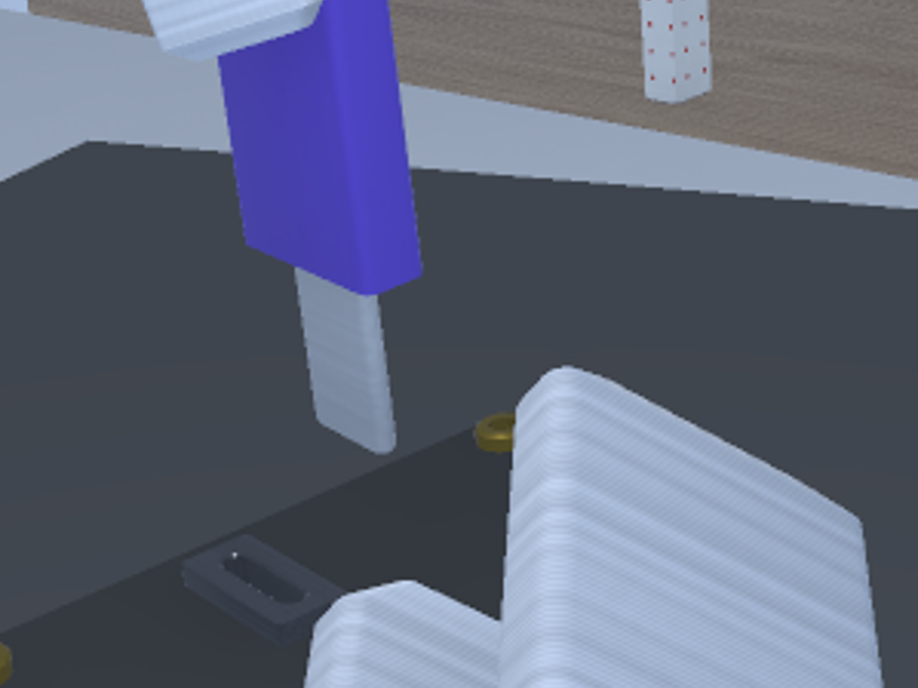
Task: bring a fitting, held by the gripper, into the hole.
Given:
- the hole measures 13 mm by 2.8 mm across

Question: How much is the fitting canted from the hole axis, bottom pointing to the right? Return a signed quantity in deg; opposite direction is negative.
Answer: 2

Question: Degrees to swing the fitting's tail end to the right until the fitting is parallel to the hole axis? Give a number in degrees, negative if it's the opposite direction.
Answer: 2

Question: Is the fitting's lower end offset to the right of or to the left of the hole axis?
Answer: Right

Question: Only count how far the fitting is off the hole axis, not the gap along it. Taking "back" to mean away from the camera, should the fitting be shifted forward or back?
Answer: forward

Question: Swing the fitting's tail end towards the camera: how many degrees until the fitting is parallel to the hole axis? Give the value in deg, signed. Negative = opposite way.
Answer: -2
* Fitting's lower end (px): [356, 433]
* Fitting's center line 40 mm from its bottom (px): [304, 65]
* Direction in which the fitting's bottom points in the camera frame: [0.08, 0.95, 0.29]
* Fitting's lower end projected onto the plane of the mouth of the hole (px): [365, 528]
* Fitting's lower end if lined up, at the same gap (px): [251, 478]
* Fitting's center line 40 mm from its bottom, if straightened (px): [319, 59]
